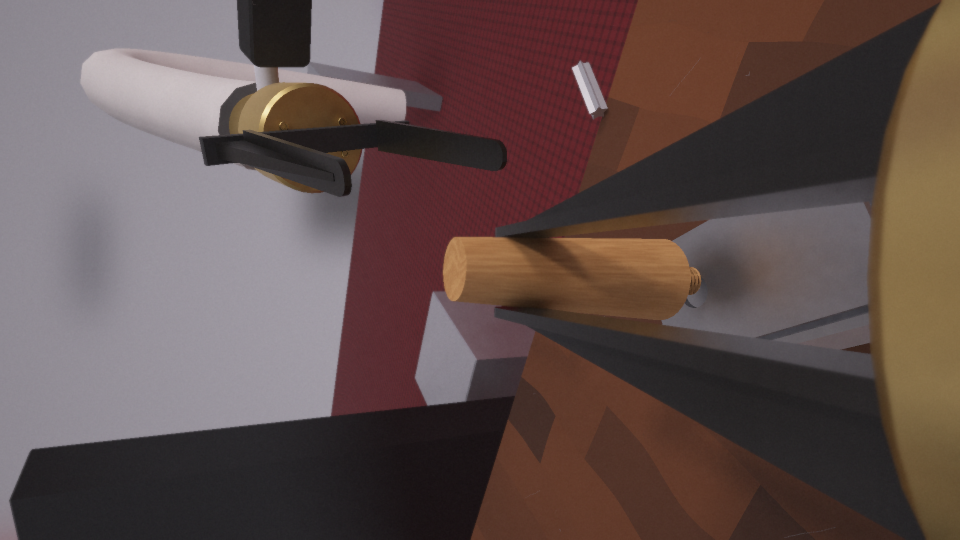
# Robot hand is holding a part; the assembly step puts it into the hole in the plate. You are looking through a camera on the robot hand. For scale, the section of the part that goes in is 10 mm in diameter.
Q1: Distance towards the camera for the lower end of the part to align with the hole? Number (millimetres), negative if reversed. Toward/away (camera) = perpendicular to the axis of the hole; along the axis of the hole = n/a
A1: 1

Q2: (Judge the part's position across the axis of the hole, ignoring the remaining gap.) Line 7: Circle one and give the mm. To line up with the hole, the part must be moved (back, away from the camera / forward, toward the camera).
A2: Forward, toward the camera, 1 mm

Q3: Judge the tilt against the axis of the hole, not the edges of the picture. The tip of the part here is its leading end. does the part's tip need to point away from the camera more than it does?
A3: yes

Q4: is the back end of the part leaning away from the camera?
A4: yes

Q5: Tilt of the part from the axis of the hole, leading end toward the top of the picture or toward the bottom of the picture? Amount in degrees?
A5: 2 degrees down

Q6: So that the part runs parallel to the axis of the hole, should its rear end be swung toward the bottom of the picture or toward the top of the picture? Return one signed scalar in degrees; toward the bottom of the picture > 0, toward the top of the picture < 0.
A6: 2

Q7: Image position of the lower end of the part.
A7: (690, 281)

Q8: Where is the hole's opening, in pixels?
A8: (693, 291)

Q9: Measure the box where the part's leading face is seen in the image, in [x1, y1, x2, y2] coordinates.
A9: [680, 267, 701, 294]

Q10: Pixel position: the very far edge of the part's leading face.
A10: (680, 281)

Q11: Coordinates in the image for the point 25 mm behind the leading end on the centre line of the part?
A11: (632, 278)

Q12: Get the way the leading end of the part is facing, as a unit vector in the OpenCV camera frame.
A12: [0.91, 0.05, 0.40]

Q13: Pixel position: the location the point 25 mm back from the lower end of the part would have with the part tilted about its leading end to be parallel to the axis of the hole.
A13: (635, 280)

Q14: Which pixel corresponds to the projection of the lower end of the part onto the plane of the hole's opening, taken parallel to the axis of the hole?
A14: (691, 281)
